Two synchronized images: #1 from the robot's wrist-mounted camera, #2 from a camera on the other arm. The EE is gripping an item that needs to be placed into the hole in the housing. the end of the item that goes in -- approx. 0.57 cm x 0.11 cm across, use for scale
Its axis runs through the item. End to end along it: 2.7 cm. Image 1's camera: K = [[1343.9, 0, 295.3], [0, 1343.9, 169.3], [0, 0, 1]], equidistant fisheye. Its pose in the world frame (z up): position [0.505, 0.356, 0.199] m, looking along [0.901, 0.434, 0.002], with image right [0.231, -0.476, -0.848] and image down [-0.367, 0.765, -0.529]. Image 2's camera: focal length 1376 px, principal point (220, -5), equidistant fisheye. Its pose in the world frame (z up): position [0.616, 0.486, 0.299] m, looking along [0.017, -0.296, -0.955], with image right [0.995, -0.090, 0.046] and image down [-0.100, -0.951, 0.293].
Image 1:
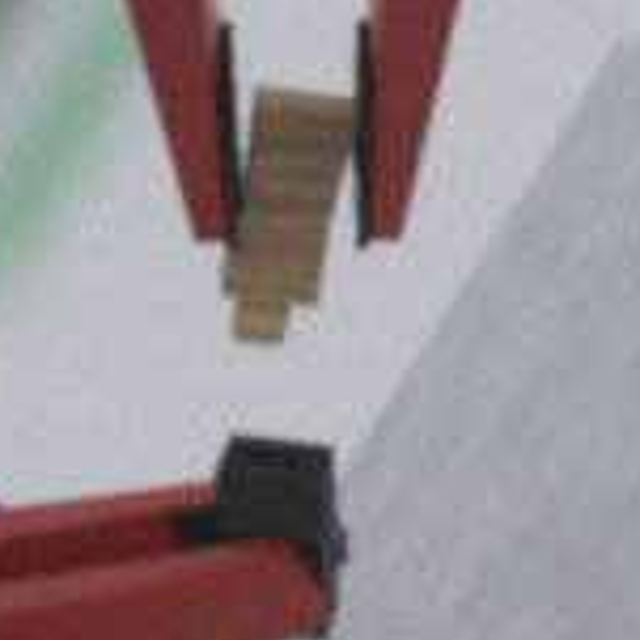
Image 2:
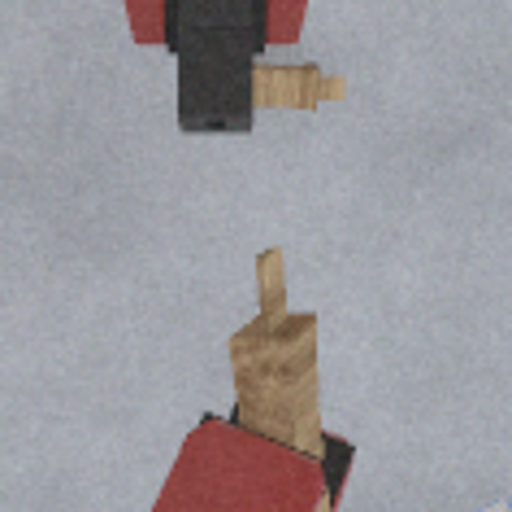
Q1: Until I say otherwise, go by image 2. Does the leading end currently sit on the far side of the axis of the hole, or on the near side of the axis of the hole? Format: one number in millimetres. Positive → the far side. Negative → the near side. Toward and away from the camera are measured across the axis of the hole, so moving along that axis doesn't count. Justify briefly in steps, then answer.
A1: Image 2: leading end at (267, 252), hole at (216, 124)
Image 1: leading end at (257, 341), hole at (274, 458)
Let g be the gap along the axis, d the offset away from image 2's camera, and s the offset to the right in image 2
s ≈ 4.5 mm
In image 2 it looks 11.0 mm out along the axis: 0.99 g + 0.14 d = 11.0
In image 1 it looks -1.0 mm across the axis (right is positive): 0.96 d + 0.27 s = -1.0
Solving: g = 11.4 mm, d = -2.3 mm
=> -2.3
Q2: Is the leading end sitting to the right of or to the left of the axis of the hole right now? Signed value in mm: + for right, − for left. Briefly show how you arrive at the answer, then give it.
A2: Leading end at (267, 252), hole at (216, 124)
Gap along the axis ≈ 11.4 mm
Pushed straight in, it lands at (266, 120)
Its miss has a component of 50.9 px right
Scale that way ≈ 11.38 px/mm
Offset = 50.9 / 11.38 = 4.5 mm
=> 4.5
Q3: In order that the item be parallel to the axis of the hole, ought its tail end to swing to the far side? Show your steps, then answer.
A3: If it were straight, the item would be seen about 87° from end-on
It's seen about 100° from end-on
Its tail end leans 100 - 87 = 13° to the far side, so its leading end points to the near side
=> no
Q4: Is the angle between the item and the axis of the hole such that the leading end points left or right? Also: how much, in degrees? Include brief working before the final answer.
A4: Leading end at (267, 252)
10 mm back along its center line: (276, 365)
If it were straight, that would be at (267, 369)
The difference has a component of 9.8 px right
At about 11.61 px/mm, that's 9.8 / 11.61 = 0.8 mm
Its tail end leans asin(0.8 / 10) = 5° that way, so its leading end points left
=> left, 5°
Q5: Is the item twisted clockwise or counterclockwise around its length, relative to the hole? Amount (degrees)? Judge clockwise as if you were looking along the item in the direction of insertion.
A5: counterclockwise, 19°
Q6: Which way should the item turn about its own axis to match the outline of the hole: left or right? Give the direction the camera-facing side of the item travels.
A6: right
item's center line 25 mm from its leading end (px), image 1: (303, 119)
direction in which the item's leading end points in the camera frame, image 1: [-0.19, 0.89, 0.42]
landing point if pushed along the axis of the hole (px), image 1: (263, 429)
